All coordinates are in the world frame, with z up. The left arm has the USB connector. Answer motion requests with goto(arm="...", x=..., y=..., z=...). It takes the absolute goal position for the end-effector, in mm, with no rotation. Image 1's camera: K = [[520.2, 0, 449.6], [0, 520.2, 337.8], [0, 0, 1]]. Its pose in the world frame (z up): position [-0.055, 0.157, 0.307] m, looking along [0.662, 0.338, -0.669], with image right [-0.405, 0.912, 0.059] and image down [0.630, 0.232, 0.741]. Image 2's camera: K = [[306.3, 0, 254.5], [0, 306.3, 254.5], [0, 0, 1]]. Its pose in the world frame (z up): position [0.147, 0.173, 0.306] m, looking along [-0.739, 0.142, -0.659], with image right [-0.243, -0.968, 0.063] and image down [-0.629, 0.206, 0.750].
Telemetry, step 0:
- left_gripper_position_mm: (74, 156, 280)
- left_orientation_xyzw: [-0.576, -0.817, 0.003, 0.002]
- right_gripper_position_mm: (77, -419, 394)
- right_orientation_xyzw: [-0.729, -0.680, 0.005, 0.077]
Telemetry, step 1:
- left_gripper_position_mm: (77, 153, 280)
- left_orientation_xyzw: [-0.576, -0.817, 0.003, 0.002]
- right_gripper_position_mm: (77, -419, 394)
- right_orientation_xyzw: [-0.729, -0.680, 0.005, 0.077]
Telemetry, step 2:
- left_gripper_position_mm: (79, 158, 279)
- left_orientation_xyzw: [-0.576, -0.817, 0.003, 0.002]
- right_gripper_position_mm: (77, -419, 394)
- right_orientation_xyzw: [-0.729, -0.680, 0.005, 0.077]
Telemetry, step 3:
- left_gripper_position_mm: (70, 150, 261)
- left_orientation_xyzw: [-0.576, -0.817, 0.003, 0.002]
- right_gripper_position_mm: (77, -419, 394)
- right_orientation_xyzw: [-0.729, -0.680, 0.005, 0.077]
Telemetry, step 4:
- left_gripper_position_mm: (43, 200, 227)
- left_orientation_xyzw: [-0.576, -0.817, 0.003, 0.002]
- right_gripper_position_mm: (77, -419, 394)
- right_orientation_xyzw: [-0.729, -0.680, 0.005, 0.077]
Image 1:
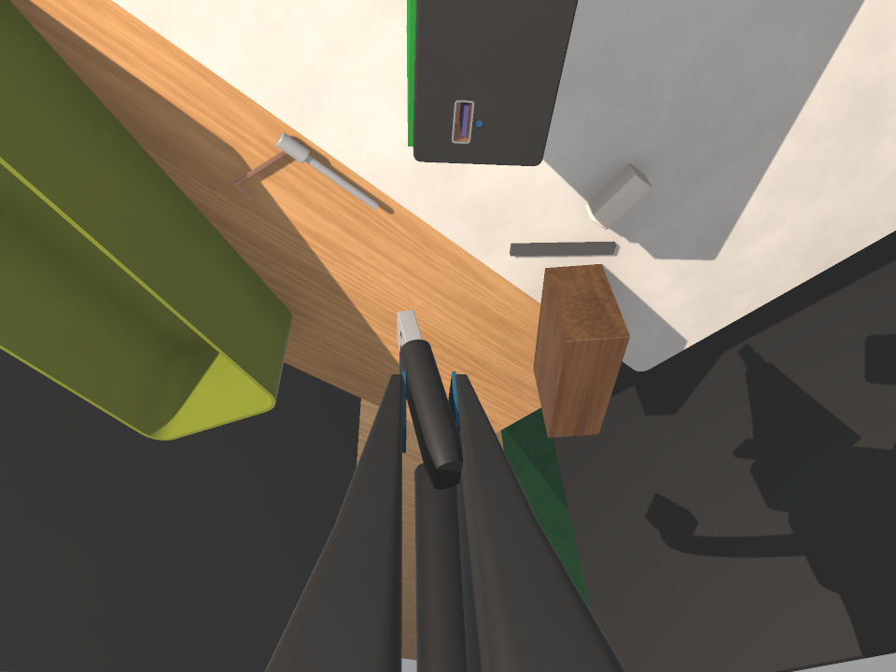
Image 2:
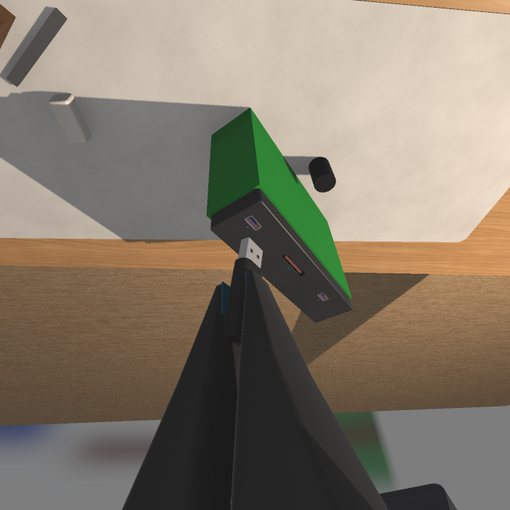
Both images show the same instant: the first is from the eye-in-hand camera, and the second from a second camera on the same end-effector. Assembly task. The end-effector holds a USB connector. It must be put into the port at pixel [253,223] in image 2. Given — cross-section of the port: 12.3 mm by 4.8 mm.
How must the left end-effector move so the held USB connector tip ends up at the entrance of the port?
goto(arm="left", x=6, y=205, z=172)
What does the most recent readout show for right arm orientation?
[-0.729, -0.680, 0.005, 0.077]
